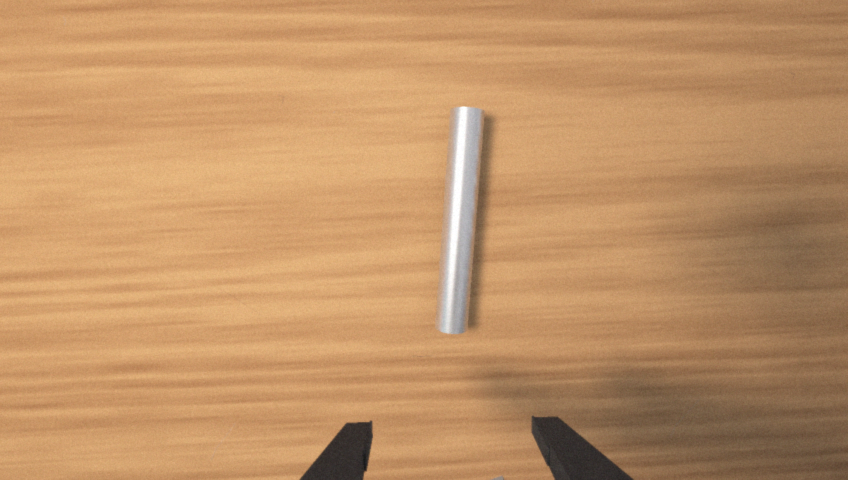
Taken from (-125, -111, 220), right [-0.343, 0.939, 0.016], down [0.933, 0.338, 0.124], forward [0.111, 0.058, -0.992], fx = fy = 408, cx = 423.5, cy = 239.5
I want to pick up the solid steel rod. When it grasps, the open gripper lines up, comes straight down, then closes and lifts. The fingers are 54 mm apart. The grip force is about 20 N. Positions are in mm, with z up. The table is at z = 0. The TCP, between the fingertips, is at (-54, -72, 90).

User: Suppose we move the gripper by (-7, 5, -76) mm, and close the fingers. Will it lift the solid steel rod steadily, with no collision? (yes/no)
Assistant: no

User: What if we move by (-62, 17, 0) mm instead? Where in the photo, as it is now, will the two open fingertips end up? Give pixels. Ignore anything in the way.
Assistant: (484, 277) and (649, 273)

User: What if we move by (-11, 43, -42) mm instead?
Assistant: (483, 383) and (604, 380)

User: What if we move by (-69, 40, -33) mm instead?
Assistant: (529, 262) and (661, 259)
